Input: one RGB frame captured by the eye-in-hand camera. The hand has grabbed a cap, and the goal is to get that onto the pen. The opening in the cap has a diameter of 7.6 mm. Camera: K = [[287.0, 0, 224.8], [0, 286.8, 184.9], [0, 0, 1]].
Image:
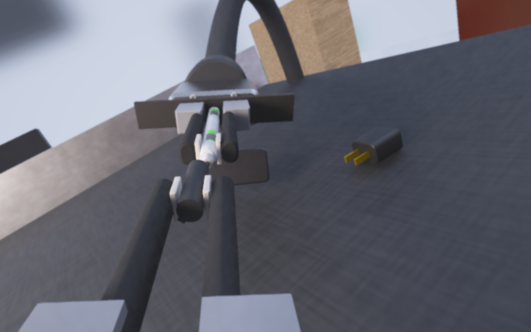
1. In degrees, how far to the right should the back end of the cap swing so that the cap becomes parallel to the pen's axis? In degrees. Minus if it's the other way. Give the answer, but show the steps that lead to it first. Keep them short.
Leading end at (198, 168)
30 mm back along its center line: (192, 200)
If it were straight, that would be at (192, 200)
The difference has a component of 0.2 px to the left
At about 2.5 px/mm, that's 0.2 / 2.5 = 0.1 mm
Its back end leans asin(0.1 / 30) = 0° that way
Answer: 0

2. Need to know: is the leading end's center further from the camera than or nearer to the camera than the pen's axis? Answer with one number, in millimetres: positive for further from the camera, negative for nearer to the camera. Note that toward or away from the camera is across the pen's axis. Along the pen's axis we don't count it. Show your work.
Leading end at (198, 168), pen at (206, 168)
Gap along the axis ≈ 0.2 mm
Pushed straight on, it lands at (198, 168)
Its miss has a component of 2.0 px further from the camera
Scale that way ≈ 1.83 px/mm
Offset = 2.0 / 1.83 = 1.1 mm
Answer: +1.1

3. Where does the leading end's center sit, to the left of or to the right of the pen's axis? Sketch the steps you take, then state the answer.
Leading end at (198, 168), pen at (206, 168)
Gap along the axis ≈ 0.2 mm
Pushed straight on, it lands at (198, 168)
Its miss has a component of 8.0 px to the left
Scale that way ≈ 2.03 px/mm
Offset = 8.0 / 2.03 = 3.9 mm
Answer: Left

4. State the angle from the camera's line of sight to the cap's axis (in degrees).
26 degrees

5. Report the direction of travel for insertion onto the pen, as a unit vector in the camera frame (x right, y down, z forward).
[0.00, -0.47, 0.88]

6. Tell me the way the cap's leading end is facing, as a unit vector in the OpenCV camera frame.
[0.00, -0.47, 0.88]
